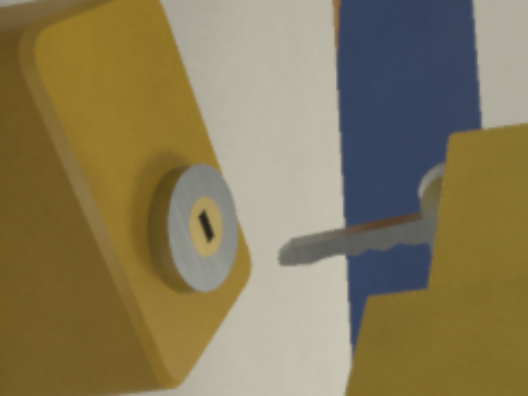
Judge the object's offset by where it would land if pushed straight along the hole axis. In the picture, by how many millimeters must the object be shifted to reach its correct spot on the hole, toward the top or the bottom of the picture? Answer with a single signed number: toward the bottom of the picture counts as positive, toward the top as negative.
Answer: -8 mm
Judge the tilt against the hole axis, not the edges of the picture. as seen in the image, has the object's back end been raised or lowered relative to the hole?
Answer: it's been raised.
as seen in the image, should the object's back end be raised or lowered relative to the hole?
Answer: it should be lowered.
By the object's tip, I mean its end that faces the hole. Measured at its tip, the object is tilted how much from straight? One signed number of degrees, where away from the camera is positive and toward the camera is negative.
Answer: -9°
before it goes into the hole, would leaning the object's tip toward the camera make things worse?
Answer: yes
